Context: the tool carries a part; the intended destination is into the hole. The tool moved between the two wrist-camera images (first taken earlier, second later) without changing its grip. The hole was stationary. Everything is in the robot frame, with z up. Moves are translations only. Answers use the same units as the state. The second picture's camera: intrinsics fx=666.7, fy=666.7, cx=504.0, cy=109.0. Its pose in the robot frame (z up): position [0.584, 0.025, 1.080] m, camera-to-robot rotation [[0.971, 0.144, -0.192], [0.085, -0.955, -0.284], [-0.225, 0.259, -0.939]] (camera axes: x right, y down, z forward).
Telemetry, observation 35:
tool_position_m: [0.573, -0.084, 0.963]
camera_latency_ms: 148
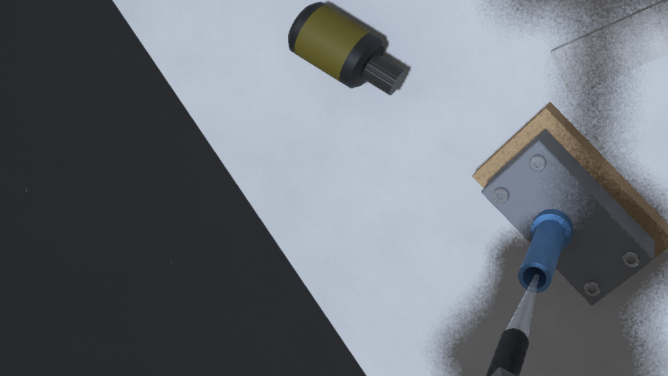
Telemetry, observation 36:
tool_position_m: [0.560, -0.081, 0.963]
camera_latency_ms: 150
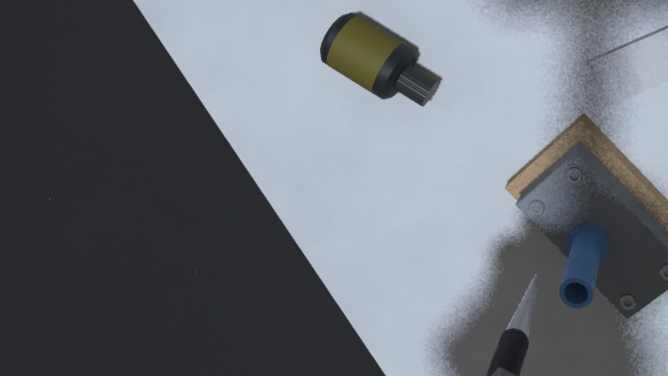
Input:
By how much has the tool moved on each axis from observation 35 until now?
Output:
[-0.013, 0.003, 0.000]
